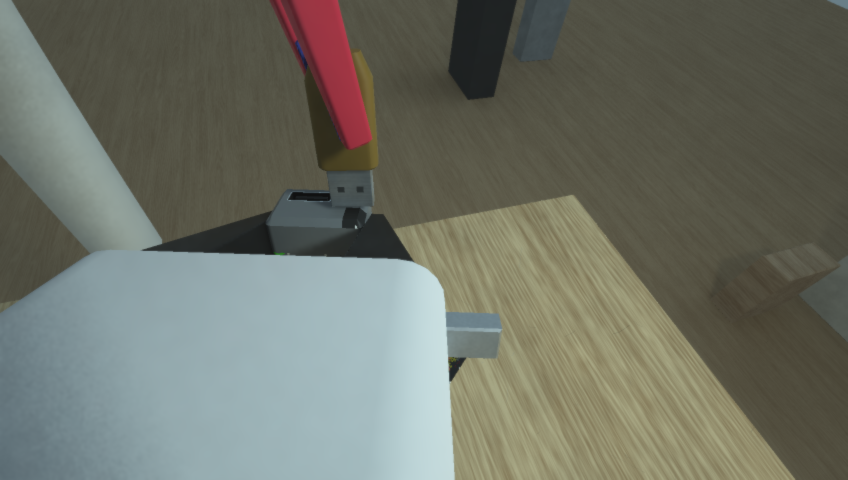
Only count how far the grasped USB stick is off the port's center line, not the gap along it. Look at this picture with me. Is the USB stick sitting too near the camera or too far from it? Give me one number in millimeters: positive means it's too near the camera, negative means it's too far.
+8.0 mm

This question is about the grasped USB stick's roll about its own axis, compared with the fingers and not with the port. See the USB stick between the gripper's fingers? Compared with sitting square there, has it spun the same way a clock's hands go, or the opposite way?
It has spun the same way as a clock's hands, by 23°.

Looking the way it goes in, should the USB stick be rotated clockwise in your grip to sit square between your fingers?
No

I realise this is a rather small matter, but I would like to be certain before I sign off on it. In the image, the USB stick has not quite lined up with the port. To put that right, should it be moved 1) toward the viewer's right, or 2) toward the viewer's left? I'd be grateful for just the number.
2
